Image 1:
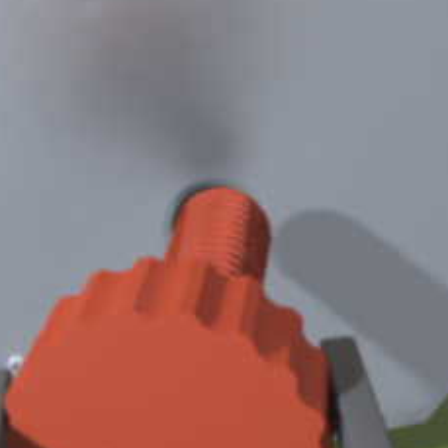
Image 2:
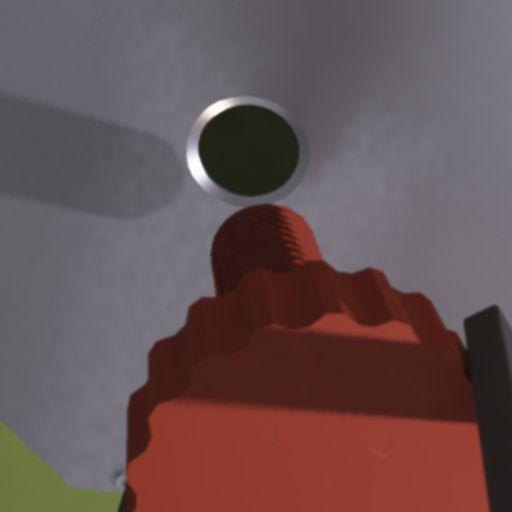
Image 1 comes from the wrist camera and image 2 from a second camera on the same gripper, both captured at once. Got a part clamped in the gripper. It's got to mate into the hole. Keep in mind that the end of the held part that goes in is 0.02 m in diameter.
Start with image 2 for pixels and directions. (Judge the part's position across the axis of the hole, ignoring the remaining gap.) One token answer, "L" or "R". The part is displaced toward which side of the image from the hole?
R
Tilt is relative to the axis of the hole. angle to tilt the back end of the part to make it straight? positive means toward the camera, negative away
-7°
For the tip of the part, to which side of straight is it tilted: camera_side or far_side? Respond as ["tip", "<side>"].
["tip", "far_side"]
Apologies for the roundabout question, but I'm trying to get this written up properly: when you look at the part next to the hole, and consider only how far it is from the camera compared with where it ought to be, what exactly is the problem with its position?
It's too far from the camera
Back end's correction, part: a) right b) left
b
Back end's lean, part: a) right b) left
a
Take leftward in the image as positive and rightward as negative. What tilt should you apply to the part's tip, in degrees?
-9°
